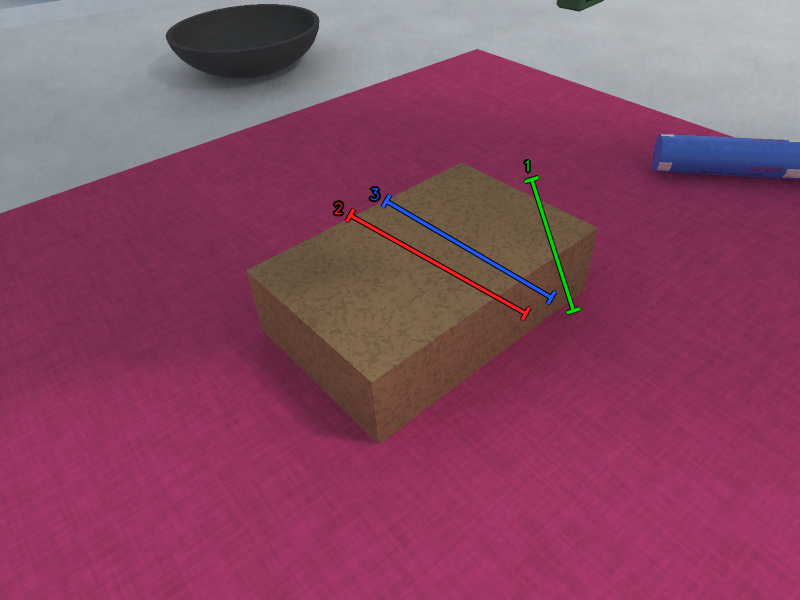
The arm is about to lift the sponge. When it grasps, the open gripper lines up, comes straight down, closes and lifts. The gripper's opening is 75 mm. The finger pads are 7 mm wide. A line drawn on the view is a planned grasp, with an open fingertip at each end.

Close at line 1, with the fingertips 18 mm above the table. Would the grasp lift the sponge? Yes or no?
No
